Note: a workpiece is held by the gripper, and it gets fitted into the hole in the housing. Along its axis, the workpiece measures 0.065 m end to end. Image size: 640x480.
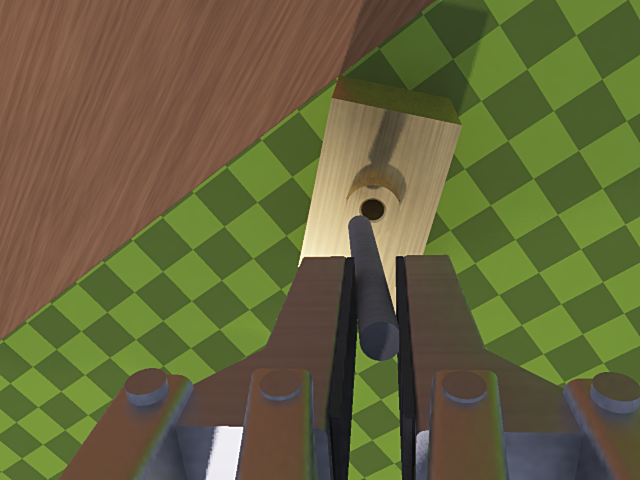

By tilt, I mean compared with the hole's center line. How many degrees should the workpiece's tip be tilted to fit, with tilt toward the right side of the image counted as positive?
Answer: 4°

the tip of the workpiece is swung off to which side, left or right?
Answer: left

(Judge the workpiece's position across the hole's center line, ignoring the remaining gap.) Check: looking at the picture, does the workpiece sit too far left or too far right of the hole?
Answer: Too far left

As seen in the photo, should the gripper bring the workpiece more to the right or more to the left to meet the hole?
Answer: It should bring it more to the right.

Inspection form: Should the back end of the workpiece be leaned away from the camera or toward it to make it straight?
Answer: The back end should be leaned 12° away from the camera.
